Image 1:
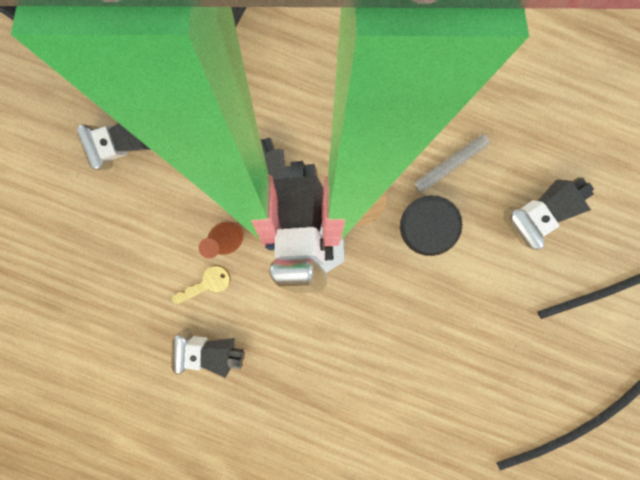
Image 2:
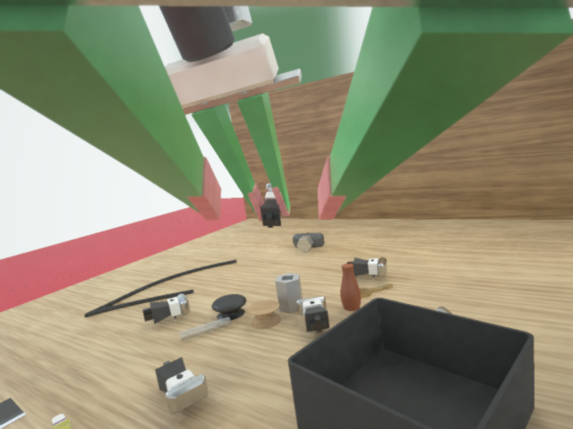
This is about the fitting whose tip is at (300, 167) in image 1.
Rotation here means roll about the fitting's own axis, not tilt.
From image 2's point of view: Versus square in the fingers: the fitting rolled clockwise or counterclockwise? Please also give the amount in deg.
12° clockwise

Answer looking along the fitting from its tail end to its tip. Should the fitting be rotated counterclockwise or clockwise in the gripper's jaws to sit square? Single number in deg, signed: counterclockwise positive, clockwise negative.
-12

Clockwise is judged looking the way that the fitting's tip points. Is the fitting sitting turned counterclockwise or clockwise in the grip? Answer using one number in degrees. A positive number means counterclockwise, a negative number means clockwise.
12

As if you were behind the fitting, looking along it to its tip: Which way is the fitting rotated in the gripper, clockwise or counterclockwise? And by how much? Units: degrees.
12° counterclockwise

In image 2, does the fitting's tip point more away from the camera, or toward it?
toward
